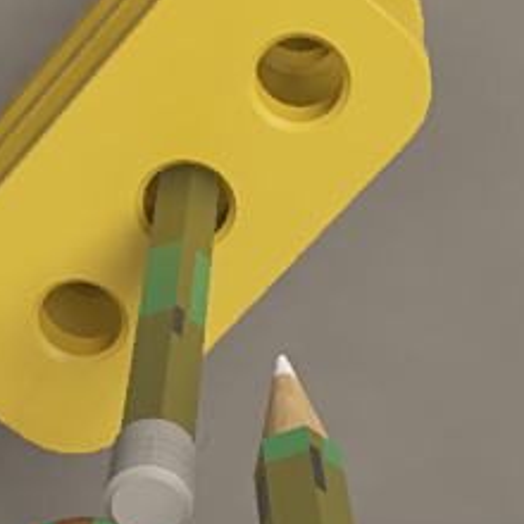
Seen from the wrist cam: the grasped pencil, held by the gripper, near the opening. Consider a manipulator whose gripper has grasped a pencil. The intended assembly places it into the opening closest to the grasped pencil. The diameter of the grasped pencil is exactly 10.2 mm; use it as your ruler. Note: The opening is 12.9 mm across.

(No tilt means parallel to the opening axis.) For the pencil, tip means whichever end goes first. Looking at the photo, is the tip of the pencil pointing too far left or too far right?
It's pointing too far left.
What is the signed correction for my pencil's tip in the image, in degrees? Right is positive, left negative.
6°
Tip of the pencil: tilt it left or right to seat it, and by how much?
Right by 6°
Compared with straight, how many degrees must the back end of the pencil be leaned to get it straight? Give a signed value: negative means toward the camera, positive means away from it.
-6°
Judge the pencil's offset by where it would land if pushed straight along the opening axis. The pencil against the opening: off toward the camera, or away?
away
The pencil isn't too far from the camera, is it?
Yes, it is.
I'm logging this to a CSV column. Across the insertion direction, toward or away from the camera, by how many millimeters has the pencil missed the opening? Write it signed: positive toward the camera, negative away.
-9.5
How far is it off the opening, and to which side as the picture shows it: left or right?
1.6 mm to the left
